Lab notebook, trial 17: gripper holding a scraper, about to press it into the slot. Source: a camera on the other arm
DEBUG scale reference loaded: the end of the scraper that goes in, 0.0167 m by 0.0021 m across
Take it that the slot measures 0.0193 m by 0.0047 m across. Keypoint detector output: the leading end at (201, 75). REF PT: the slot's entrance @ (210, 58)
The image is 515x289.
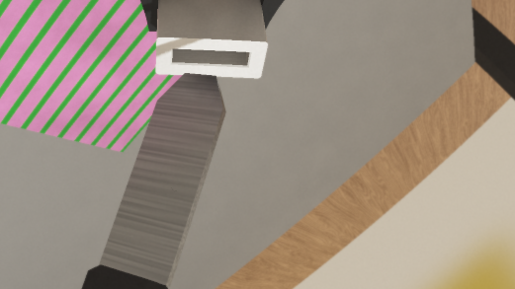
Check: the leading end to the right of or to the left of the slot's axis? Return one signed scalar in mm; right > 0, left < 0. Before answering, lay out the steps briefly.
Leading end at (201, 75), slot at (210, 58)
Gap along the axis ≈ 11.7 mm
Pushed straight in, it lands at (199, 41)
Its miss has a component of 10.1 px left
Scale that way ≈ 4.04 px/mm
Offset = 10.1 / 4.04 = 2.5 mm
=> -2.5

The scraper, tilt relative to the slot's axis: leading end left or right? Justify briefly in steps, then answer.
Leading end at (201, 75)
30 mm back along its center line: (160, 197)
If it were straight, that would be at (204, 184)
The difference has a component of 46.8 px left
At about 4.89 px/mm, that's 46.8 / 4.89 = 9.6 mm
Its back end leans asin(9.6 / 30) = 19° that way, so its leading end points right
=> right

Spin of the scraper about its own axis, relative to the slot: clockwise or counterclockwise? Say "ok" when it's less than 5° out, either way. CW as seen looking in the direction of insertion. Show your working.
Across its leading end, its midline runs from (185, 73) to (216, 76)
Matched to the slot, that would run from (184, 70) to (217, 80)
So it's rolled about 24° counterclockwise
=> counterclockwise

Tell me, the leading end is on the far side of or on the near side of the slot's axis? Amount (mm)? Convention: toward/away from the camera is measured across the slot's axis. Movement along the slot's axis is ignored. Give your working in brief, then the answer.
Leading end at (201, 75), slot at (210, 58)
Gap along the axis ≈ 11.7 mm
Pushed straight in, it lands at (199, 41)
Its miss has a component of 17.1 px to the near side
Scale that way ≈ 2.96 px/mm
Offset = 17.1 / 2.96 = 5.8 mm
=> near side, 5.8 mm

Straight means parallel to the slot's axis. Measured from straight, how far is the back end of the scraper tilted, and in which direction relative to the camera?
19°, away from the camera

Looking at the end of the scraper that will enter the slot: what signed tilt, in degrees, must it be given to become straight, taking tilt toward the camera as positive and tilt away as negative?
-19°

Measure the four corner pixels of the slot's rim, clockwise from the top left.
(172, 49), (249, 53), (247, 66), (172, 63)
